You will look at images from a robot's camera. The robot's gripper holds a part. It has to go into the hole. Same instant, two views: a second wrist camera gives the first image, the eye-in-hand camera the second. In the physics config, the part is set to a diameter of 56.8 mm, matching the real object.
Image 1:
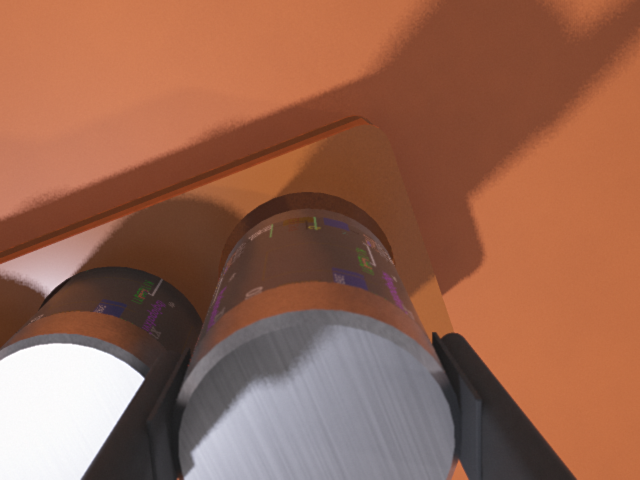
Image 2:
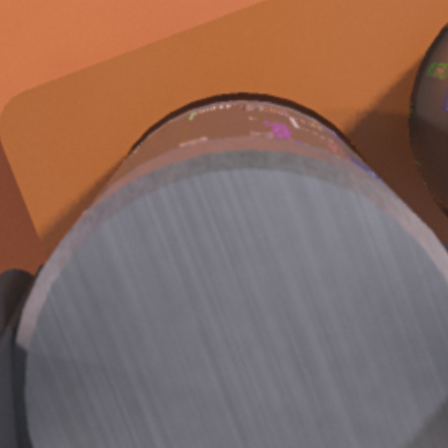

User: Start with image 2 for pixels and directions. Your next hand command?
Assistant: It's lined up and straight, so guide it straight in.
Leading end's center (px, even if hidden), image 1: (309, 293)
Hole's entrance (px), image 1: (307, 279)
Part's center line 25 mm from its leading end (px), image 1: (310, 326)
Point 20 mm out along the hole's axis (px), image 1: (309, 302)
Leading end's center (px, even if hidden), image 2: (243, 240)
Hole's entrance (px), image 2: (243, 233)
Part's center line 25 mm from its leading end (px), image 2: (244, 271)
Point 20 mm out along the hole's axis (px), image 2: (244, 255)
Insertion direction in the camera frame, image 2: [-0.01, -0.07, 1.00]
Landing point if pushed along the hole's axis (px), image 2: (242, 229)
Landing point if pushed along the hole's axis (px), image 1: (308, 281)

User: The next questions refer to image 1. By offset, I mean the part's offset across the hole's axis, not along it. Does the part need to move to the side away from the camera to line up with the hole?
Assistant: No
